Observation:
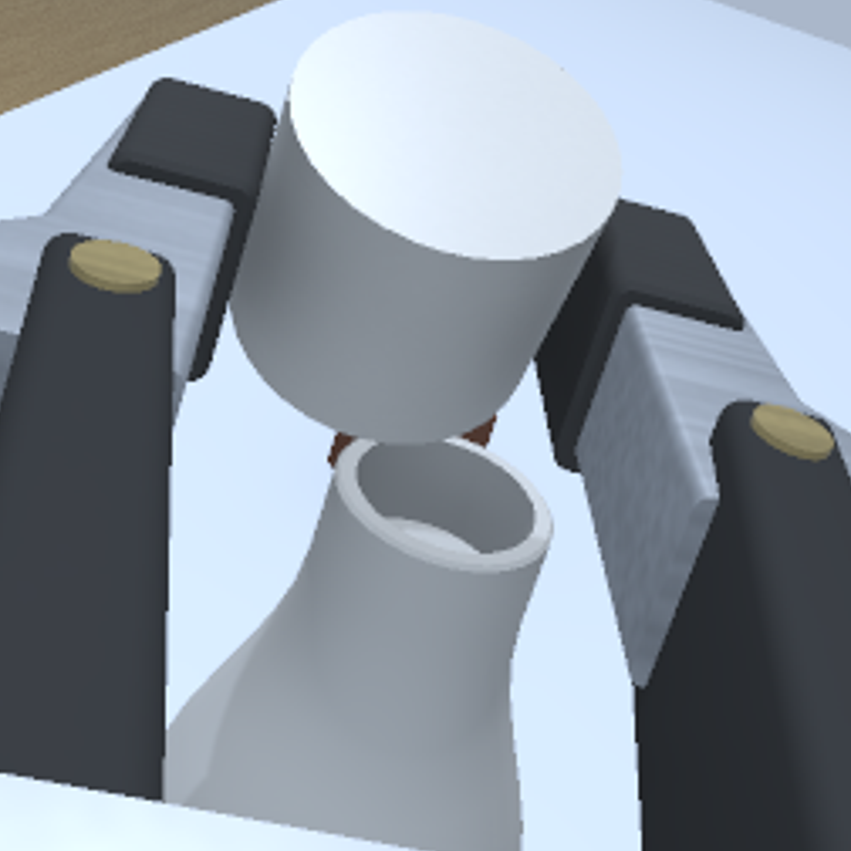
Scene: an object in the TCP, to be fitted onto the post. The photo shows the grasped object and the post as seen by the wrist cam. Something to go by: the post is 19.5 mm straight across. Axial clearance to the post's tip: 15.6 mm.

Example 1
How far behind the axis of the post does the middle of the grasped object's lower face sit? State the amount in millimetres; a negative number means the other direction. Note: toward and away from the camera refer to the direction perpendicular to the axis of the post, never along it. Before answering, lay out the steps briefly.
Bottom at (382, 312), post at (446, 492)
Gap along the axis ≈ 15.6 mm
Pushed straight on, it lands at (329, 478)
Its miss has a component of 24.1 px toward the viewer
Scale that way ≈ 6.6 px/mm
Offset = 24.1 / 6.6 = 3.7 mm
Answer: -3.7

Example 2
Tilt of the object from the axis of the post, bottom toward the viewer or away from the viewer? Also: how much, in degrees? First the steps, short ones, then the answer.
If it were straight, the object would be seen about 64° from end-on
It's seen about 41° from end-on
Its top leans 64 - 41 = 23° toward the viewer, so its bottom points away from the viewer
Answer: away, 23°

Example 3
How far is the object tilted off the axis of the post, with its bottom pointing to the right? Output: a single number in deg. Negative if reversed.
-4

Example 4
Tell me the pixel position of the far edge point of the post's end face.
(460, 436)

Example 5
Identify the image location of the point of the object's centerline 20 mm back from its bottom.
(454, 138)

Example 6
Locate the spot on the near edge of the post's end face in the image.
(430, 557)

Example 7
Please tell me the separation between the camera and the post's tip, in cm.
12.4 cm

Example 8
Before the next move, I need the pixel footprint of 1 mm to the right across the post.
11.7

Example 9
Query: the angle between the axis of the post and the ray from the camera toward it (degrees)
59°

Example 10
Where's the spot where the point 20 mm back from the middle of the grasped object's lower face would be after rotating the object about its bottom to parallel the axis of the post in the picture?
(454, 83)

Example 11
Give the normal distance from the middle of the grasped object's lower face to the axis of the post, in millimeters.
10.4 mm
